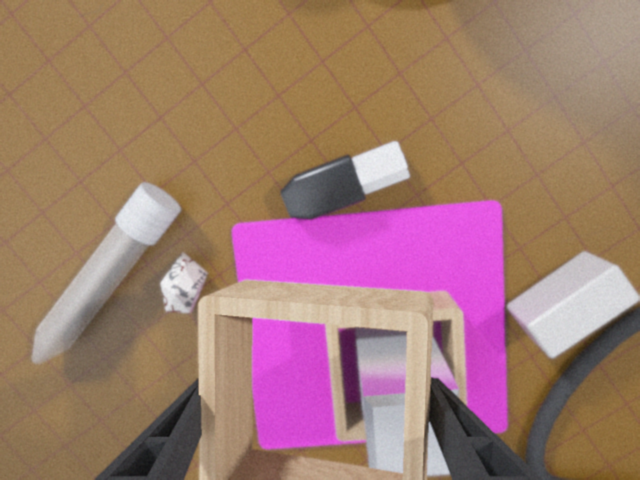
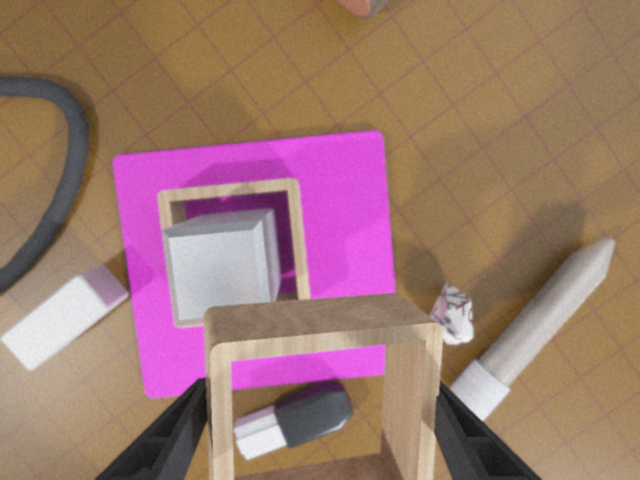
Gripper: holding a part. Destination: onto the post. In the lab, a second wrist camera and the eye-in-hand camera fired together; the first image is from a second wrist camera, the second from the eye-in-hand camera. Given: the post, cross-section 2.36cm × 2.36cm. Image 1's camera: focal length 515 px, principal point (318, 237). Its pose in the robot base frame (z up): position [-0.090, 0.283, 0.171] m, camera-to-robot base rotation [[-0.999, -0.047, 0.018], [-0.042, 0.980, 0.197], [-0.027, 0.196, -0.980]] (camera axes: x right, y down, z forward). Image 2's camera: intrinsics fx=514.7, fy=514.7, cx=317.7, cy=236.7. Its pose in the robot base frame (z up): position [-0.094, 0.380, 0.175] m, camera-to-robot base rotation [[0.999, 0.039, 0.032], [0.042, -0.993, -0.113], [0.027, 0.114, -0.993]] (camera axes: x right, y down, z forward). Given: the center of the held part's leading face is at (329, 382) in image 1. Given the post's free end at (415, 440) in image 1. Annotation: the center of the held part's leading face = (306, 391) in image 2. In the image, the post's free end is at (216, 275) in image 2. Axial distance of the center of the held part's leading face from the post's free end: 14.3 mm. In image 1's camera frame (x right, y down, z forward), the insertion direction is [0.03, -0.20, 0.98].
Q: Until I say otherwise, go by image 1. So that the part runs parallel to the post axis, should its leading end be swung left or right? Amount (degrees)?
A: 13° left
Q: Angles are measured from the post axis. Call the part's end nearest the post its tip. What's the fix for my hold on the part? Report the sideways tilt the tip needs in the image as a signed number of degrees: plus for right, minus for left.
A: -13°
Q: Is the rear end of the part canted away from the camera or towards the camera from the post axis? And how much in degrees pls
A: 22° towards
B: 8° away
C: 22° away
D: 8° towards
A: D
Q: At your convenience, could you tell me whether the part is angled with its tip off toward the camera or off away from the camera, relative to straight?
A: Away
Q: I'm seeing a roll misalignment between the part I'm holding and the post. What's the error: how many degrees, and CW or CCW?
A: 5° CW
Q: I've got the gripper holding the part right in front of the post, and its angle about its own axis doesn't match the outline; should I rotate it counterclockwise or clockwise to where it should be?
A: Rotate it 5° counterclockwise.
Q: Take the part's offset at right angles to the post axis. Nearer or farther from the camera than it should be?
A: nearer
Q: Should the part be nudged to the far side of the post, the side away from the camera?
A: Yes
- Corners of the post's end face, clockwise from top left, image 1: (372, 407), (453, 401), (456, 473), (378, 478)
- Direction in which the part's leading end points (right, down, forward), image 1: [0.27, -0.09, 0.96]
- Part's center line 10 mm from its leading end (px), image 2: (319, 416)
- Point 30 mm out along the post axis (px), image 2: (187, 306)
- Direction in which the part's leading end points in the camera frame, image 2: [-0.27, -0.21, 0.94]
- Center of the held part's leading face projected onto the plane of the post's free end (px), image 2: (306, 367)
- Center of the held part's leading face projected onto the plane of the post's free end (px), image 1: (330, 353)
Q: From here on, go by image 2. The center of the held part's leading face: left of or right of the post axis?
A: Right
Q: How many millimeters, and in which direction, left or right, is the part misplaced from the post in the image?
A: 26.8 mm, right
